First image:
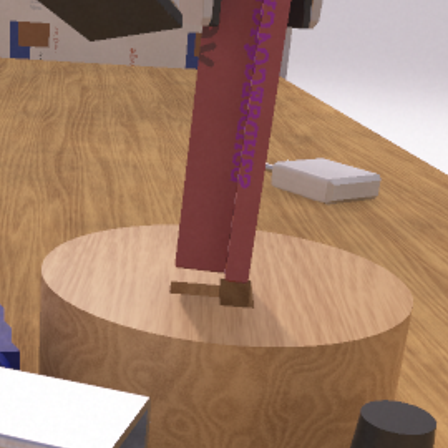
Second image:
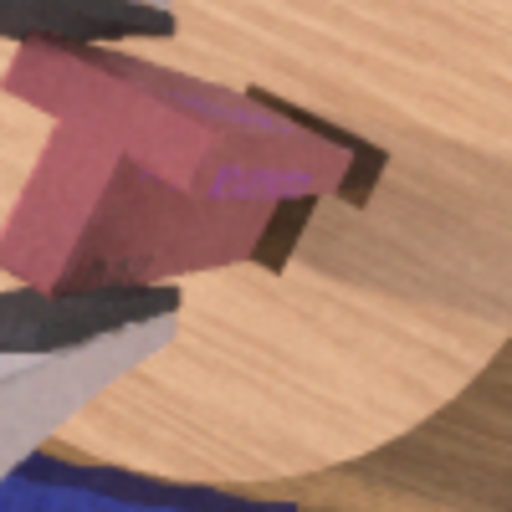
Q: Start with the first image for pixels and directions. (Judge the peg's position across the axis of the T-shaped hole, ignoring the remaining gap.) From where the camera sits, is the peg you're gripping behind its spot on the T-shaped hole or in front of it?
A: Behind
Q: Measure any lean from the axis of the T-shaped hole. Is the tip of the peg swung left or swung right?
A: It's swung left.
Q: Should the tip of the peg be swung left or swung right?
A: It should be swung right.
